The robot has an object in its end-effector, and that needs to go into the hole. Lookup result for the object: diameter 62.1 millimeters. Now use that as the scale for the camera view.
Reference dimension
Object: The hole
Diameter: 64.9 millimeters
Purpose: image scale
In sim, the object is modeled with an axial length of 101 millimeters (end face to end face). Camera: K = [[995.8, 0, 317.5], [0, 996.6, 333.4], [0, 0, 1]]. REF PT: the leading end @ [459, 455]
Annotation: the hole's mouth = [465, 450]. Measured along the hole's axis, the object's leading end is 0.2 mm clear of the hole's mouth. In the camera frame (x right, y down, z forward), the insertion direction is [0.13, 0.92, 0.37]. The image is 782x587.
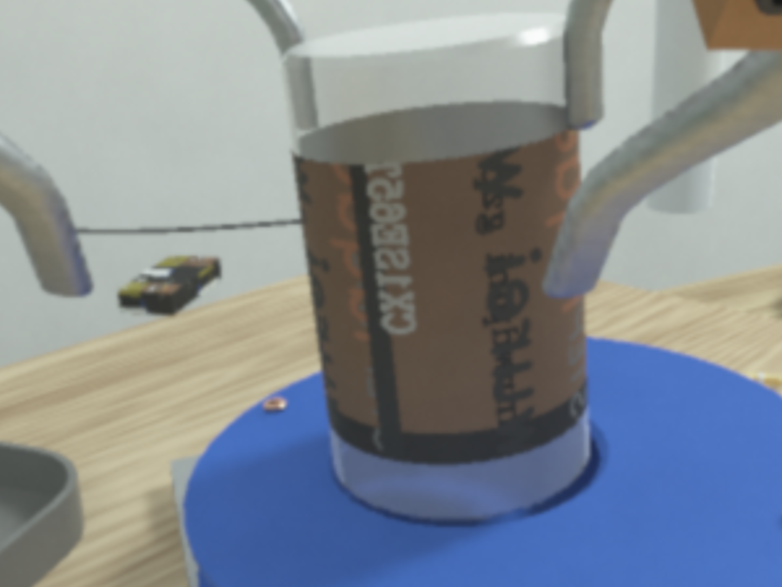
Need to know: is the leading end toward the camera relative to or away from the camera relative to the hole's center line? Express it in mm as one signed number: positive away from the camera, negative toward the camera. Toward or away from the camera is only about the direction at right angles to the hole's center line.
-3.0

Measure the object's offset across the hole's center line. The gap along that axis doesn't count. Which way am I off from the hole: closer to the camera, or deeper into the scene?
Closer to the camera.
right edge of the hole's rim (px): [598, 441]
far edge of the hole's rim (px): [460, 394]
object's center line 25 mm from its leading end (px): [451, 363]
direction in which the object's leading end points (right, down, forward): [0.13, 0.92, 0.37]
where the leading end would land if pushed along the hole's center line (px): [459, 456]
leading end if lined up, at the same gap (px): [465, 449]
